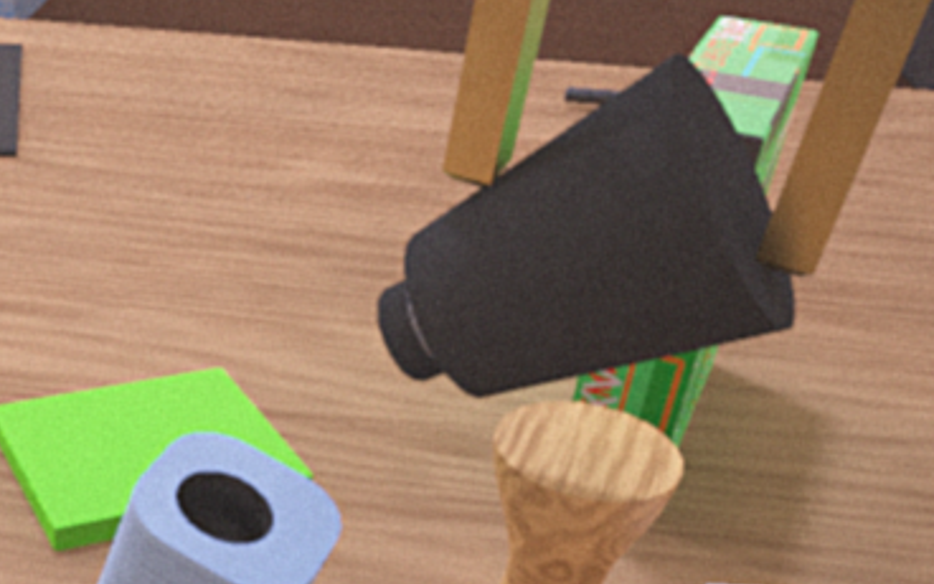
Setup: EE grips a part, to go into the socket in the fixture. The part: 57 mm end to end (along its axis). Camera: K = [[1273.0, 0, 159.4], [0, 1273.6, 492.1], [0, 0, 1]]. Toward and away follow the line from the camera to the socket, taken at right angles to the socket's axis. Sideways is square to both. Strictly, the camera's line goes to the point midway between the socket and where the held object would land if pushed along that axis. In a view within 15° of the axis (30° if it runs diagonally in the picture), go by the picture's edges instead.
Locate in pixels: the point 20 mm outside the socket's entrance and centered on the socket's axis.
[264, 419]

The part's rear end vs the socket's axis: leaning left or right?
Right

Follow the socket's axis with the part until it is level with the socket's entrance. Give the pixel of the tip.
[344, 450]

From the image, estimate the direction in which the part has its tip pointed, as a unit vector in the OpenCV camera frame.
[-0.74, 0.30, 0.60]

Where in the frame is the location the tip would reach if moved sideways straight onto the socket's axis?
[279, 384]

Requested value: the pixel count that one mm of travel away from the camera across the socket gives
3.8

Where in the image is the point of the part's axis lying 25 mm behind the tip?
[535, 278]

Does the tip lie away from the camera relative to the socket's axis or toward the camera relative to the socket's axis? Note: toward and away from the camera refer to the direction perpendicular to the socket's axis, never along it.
Away

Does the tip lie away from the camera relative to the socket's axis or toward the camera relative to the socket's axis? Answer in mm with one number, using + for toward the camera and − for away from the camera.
-29.7

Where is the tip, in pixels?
[403, 335]

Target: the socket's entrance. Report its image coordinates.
[225, 506]

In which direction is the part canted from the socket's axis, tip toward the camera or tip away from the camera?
Away

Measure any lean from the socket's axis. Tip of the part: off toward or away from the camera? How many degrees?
Away, 3°
